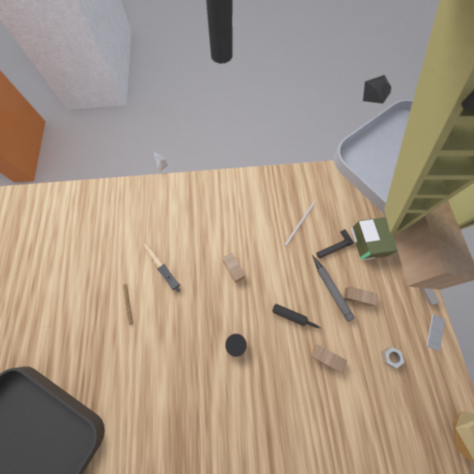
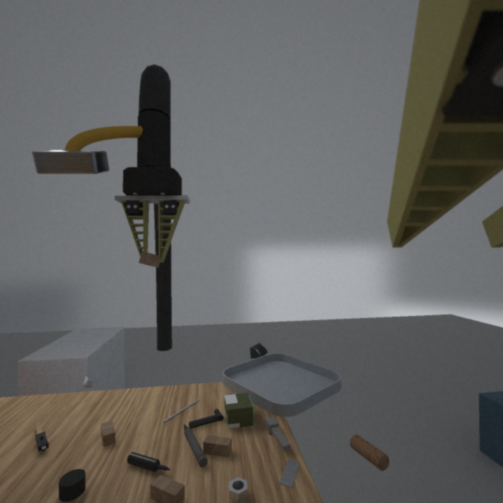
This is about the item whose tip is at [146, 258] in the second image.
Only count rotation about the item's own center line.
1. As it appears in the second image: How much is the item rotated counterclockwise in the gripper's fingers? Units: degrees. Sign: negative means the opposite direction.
-15.7
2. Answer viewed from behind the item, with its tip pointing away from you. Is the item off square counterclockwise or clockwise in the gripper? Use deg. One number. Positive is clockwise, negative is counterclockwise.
-15.7
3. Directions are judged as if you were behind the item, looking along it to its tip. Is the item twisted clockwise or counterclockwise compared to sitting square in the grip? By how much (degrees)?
15.7° counterclockwise
